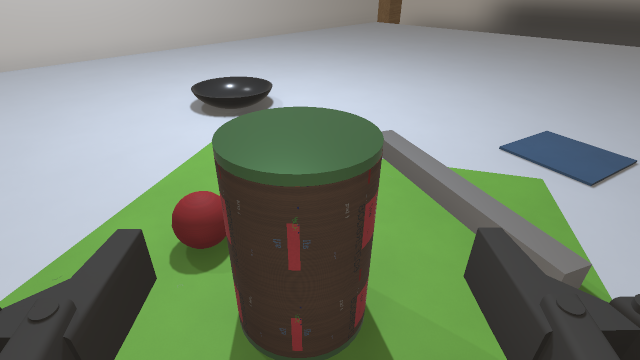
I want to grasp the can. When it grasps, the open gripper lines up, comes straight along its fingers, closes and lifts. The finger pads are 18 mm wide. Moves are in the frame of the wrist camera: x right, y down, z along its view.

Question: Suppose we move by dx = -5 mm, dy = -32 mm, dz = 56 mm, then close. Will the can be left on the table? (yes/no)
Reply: no

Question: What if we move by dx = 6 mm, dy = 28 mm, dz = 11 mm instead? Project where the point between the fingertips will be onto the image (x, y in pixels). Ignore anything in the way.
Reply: (334, 339)

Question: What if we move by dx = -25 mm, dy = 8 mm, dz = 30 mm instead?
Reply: (242, 259)
